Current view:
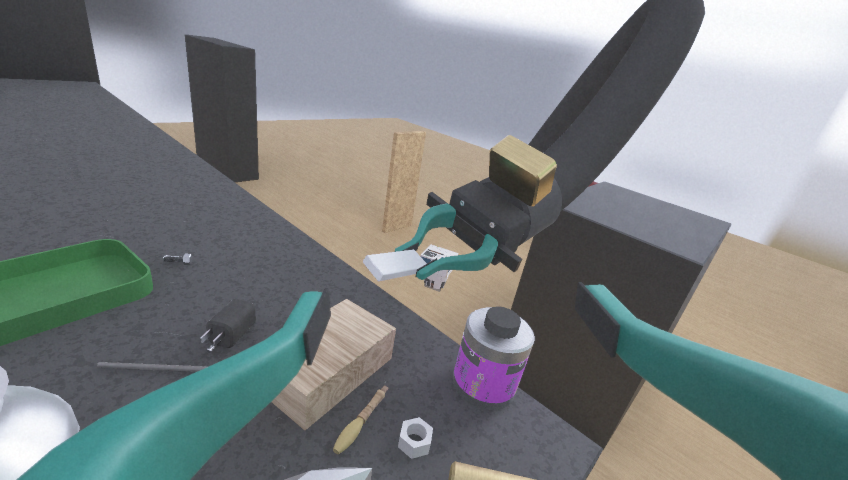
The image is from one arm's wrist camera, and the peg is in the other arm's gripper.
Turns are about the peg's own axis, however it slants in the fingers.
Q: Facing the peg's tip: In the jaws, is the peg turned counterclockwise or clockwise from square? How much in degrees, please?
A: clockwise, 7.1 deg
